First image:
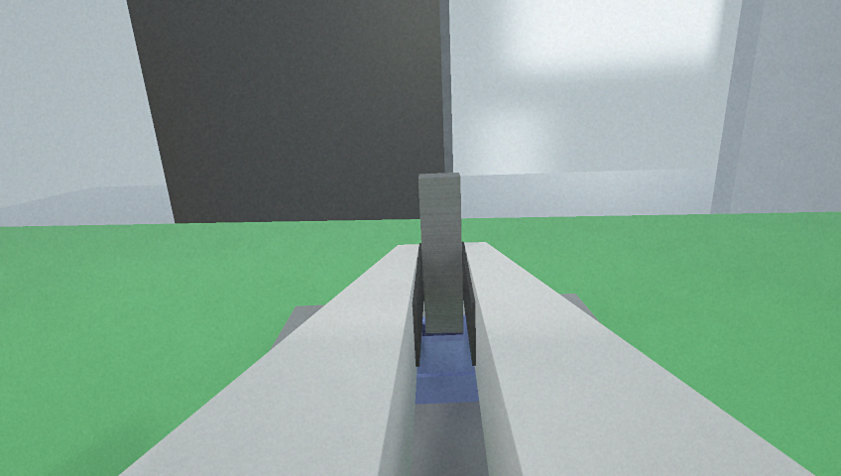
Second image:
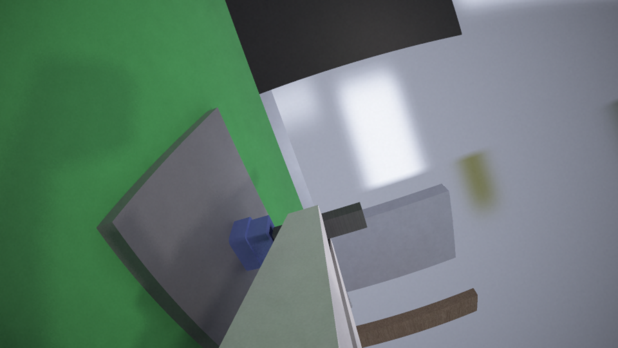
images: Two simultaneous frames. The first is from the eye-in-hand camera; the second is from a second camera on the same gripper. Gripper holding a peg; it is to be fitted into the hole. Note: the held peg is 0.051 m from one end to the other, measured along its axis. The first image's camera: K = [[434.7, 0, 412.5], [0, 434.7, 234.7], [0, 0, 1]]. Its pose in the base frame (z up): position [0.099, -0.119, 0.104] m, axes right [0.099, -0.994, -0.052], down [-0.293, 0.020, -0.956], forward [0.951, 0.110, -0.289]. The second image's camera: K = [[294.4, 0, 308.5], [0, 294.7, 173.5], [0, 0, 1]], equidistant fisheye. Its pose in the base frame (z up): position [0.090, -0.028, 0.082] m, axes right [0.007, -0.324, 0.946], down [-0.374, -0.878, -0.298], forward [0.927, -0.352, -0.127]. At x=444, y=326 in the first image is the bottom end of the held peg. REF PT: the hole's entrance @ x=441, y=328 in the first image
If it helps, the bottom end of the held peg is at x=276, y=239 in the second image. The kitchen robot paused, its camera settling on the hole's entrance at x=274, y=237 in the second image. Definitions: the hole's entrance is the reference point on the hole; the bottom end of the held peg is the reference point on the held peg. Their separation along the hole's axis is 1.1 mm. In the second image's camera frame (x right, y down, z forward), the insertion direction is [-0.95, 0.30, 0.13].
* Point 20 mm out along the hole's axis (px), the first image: x=439, y=273
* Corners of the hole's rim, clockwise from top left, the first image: x=421, y=322, x=459, y=321, x=461, y=333, x=422, y=335
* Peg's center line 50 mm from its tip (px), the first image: x=439, y=179
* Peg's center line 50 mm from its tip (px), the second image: x=361, y=215
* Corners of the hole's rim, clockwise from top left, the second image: x=270, y=224, x=279, y=240, x=278, y=250, x=269, y=233
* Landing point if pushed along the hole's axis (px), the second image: x=275, y=240
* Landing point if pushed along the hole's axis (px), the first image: x=444, y=329
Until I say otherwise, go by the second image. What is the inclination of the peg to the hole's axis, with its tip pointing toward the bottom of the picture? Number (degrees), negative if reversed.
0
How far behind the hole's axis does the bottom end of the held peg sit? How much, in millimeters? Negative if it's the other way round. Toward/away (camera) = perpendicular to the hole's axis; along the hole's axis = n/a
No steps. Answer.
0
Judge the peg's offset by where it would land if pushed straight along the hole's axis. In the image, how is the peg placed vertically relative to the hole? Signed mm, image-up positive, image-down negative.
-2 mm
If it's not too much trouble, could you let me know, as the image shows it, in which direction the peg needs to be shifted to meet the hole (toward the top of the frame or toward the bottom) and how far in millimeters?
Toward the top of the frame, 2 mm
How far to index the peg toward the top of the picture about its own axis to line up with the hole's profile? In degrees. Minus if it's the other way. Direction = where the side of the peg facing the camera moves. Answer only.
-3
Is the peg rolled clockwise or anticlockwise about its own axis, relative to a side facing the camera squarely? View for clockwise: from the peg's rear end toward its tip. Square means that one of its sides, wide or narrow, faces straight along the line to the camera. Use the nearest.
Anticlockwise
